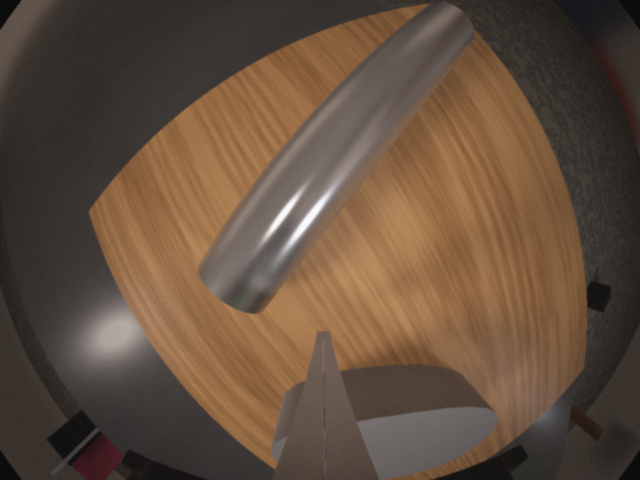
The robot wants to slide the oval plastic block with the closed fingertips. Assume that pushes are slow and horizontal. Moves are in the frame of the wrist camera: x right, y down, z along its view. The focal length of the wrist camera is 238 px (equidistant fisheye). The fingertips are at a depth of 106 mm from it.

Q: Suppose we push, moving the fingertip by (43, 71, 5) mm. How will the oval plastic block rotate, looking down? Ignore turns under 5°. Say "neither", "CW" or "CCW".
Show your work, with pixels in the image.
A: The push goes from (323, 335) to (392, 426).
In the image, it goes mostly down.
The center of mass is at (390, 425).
The push's line passes through the center of mass.
Pushing down, through the center of mass, slides it with almost no turn.
Answer: neither
